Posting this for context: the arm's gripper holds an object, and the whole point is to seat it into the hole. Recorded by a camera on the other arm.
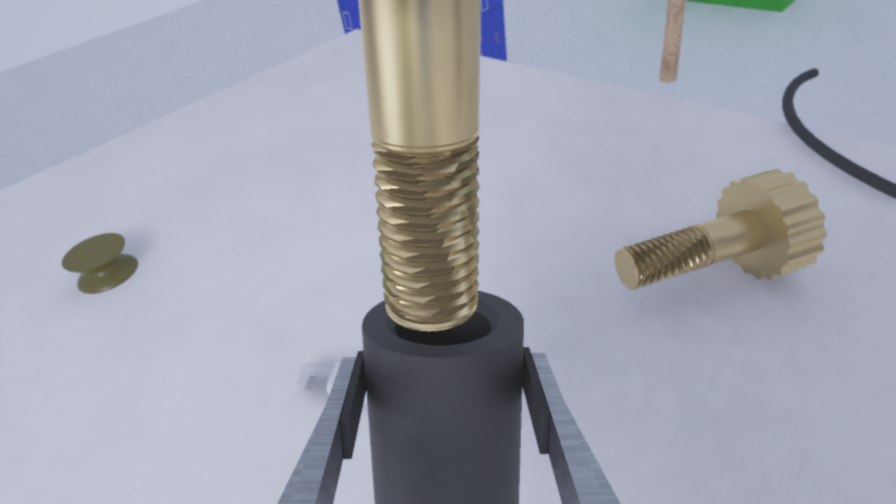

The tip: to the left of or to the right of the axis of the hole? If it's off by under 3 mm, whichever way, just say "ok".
ok
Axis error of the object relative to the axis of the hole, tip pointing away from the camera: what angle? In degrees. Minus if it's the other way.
10
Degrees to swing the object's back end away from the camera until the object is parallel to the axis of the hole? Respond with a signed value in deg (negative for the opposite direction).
10
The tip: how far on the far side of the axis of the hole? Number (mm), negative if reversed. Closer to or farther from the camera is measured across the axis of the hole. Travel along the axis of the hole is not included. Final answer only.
-6.8
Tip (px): (431, 304)
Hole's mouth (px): (442, 318)
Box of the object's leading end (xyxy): [388, 281, 474, 331]
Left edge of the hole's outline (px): (394, 319)
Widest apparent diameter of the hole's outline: 96 px
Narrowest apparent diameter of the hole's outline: 42 px
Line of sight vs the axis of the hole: 64 deg
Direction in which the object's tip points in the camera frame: [0.02, 0.87, 0.50]
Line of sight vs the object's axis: 55 deg
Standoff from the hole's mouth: 6.4 mm
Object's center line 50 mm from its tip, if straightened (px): (424, 53)
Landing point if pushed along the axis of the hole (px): (432, 332)
